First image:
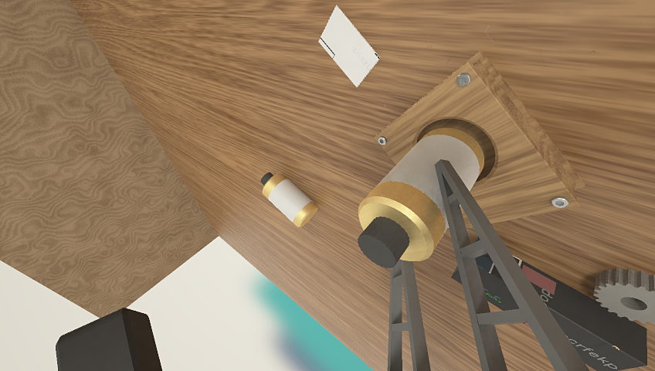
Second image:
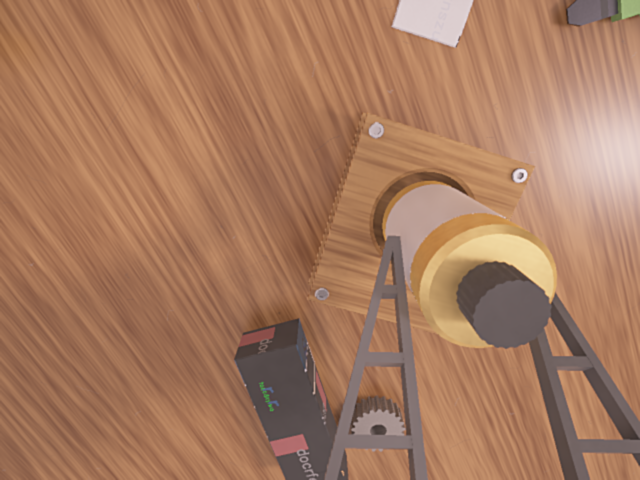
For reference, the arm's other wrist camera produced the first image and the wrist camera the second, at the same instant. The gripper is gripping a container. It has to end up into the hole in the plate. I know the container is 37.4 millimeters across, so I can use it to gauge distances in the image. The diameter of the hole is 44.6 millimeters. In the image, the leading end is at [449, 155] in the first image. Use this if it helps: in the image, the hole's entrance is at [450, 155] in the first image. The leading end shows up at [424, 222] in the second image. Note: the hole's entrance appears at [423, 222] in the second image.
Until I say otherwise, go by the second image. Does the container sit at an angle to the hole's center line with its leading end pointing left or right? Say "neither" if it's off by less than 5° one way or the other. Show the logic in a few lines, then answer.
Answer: Leading end at [424, 222]
50 mm back along its center line: [465, 266]
If it were straight, that would be at [465, 266]
The difference has a component of 0.0 px right
At about 3.16 px/mm, that's 0.0 / 3.16 = 0.0 mm
Its rear end leans asin(0.0 / 50) = 0° that way
Answer: neither
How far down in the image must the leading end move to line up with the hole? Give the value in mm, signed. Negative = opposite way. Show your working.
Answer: Leading end at [424, 222], hole at [423, 222]
Gap along the axis ≈ 1.1 mm
Pushed straight in, it lands at [423, 221]
Its miss has a component of 0.9 px up in the image
Scale that way ≈ 2.18 px/mm
Offset = 0.9 / 2.18 = 0.4 mm
Answer: 0.4
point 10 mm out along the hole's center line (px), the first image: [444, 163]
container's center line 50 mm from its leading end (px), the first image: [409, 207]
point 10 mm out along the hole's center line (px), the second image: [429, 229]
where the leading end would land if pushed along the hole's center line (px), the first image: [450, 154]
